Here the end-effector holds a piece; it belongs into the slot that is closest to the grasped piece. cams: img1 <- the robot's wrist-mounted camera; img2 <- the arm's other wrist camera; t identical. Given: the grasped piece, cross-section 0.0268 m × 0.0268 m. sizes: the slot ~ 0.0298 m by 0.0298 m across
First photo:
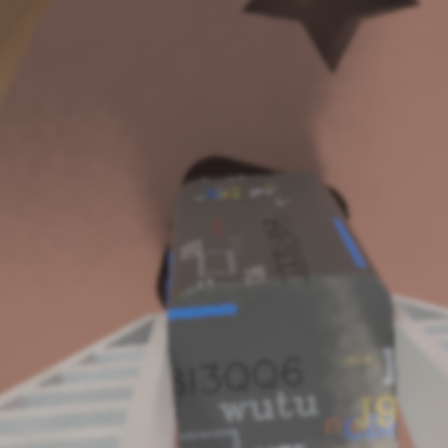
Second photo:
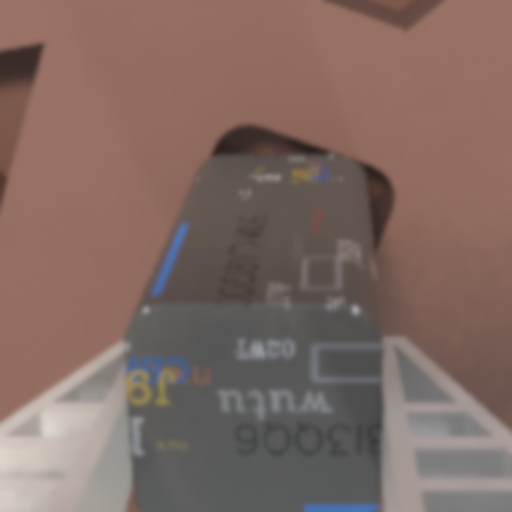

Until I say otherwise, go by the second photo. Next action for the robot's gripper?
Twist the piece 20° clockwise, as seen from its back end. Then slide it straight in.
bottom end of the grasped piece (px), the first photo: [255, 252]
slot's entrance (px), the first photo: [252, 252]
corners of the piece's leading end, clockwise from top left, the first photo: [170, 181], [328, 169], [335, 319], [184, 332]
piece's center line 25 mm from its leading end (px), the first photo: [264, 295]
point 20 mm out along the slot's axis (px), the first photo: [258, 281]
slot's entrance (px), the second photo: [284, 231]
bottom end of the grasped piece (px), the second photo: [281, 237]
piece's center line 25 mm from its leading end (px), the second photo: [273, 294]
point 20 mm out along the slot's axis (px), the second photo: [280, 278]
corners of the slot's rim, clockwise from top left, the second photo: [224, 113], [406, 177], [340, 339], [167, 283]
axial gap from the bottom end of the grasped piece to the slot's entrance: 0.0017 m
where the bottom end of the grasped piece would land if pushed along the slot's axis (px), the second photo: [282, 233]
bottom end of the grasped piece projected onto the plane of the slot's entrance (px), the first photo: [254, 249]
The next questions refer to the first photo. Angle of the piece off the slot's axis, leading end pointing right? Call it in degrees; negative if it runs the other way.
0
